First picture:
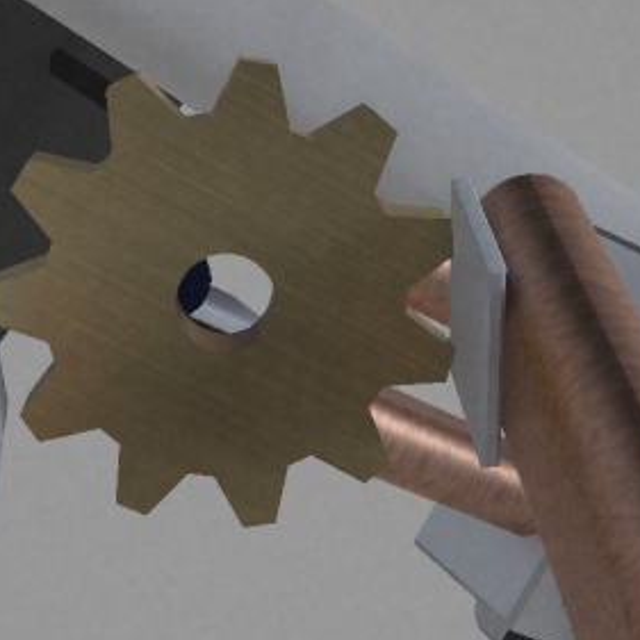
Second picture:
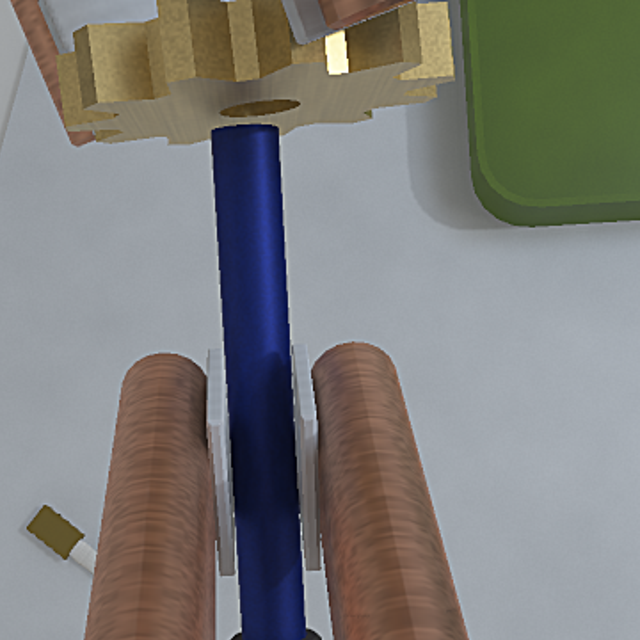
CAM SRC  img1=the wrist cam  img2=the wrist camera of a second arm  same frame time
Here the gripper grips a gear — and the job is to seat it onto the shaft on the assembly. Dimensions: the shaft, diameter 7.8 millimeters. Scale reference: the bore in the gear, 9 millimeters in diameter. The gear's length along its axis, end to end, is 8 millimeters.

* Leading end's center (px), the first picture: (224, 287)
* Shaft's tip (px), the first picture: (170, 279)
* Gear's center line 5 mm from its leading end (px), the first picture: (225, 297)
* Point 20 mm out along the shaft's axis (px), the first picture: (175, 313)
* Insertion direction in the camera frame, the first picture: [-0.07, -0.21, 0.97]
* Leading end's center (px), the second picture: (260, 108)
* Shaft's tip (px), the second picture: (244, 129)
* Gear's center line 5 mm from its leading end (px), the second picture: (254, 62)
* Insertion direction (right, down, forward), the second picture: [0.06, 0.99, 0.14]
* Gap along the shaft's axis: 1.4 mm
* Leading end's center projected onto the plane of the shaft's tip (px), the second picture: (260, 122)
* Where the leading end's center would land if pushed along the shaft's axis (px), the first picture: (223, 284)
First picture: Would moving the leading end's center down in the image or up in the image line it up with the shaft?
Up
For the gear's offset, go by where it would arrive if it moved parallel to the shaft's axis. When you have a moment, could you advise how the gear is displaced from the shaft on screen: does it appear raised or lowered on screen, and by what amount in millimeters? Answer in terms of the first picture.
Lowered, 0.6 mm
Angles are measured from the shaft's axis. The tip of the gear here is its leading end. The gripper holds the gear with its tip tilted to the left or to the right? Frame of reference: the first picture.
The tip is tilted to the right.
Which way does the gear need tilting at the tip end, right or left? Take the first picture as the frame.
Left
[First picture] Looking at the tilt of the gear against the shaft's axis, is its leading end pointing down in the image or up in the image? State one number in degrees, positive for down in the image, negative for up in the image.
-3
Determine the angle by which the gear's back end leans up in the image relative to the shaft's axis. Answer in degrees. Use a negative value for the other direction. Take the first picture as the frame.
-3
